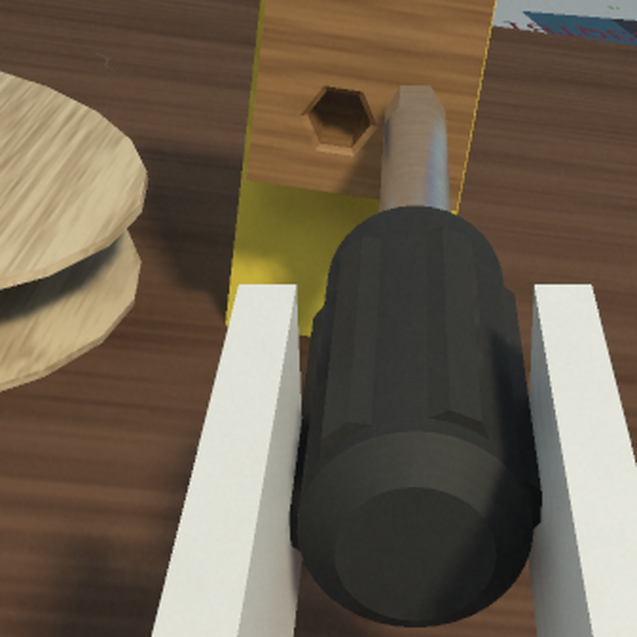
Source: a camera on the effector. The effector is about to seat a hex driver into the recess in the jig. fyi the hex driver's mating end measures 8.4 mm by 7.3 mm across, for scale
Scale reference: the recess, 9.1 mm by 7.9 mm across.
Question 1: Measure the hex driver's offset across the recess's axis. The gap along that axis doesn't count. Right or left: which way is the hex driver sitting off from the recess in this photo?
right

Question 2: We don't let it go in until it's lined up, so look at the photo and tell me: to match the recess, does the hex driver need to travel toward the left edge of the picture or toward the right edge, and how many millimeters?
Toward the left edge, 10.5 mm

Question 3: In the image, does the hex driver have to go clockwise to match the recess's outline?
Yes.

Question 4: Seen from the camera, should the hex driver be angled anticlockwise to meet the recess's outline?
No

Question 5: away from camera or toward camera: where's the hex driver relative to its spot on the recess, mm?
toward camera, 3.6 mm

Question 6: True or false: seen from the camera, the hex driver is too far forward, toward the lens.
True
